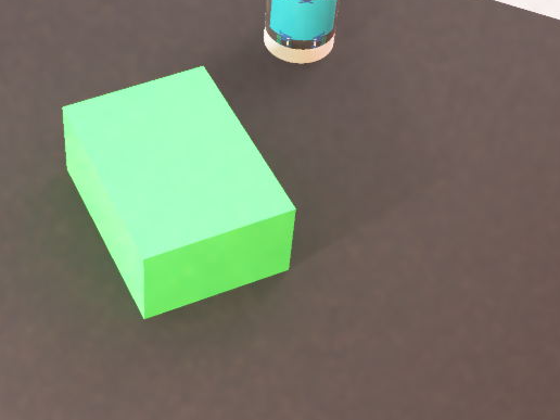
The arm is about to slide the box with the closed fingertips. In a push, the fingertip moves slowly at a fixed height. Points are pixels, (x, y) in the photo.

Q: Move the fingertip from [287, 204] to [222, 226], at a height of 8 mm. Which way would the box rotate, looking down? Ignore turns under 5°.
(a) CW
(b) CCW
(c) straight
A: a
